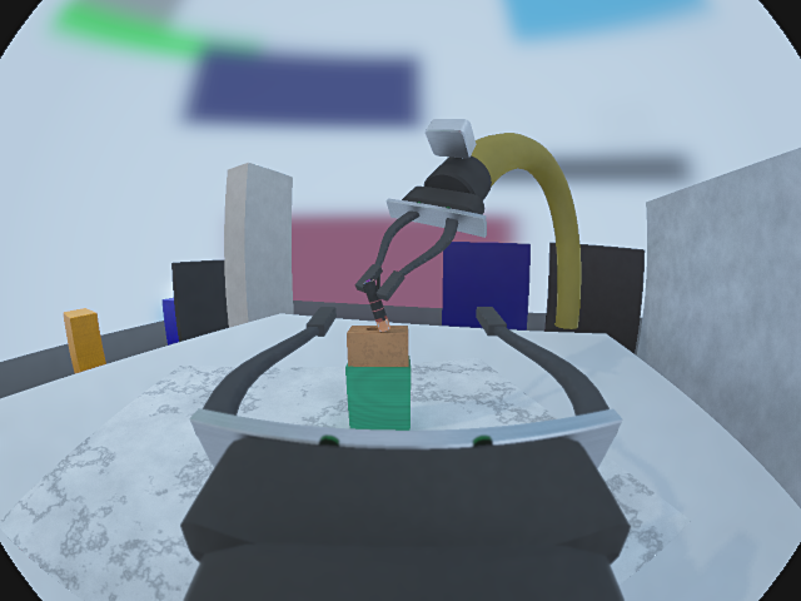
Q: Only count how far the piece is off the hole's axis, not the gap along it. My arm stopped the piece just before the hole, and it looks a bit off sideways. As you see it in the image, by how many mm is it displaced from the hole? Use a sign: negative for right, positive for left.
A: -11.2 mm

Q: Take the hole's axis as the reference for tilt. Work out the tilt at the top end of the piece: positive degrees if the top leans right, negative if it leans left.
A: -18°
